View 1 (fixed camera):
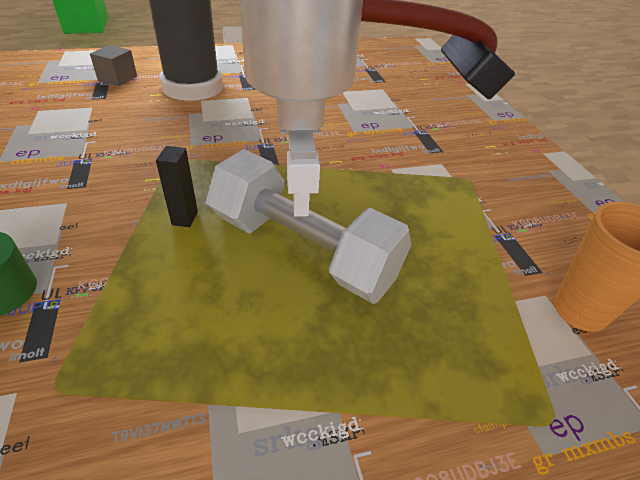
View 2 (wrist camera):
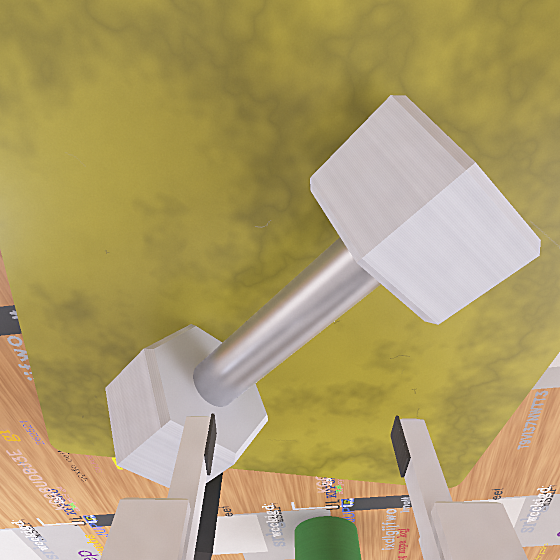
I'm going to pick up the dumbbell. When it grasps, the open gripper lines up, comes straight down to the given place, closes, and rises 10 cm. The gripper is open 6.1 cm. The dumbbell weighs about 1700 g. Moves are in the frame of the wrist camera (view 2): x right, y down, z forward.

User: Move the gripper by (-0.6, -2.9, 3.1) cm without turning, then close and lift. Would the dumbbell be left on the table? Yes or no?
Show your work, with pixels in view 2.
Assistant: Open fingertips: (212, 329) and (357, 331)
Their height above the table: 3.5 cm
Way in: clear.
The fingers overlap it by 0.9 cm from their tips.
They meet a corner or a slope.
That's too steep for friction to hold.
Answer: Yes
